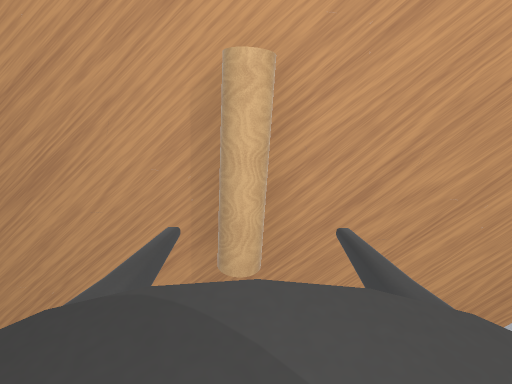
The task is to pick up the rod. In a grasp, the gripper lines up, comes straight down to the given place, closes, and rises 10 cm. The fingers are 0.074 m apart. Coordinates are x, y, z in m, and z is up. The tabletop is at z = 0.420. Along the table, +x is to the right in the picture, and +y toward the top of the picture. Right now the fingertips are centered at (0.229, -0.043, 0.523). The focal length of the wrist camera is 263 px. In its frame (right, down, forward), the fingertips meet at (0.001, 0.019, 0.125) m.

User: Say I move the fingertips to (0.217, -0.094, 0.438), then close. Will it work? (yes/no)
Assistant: yes
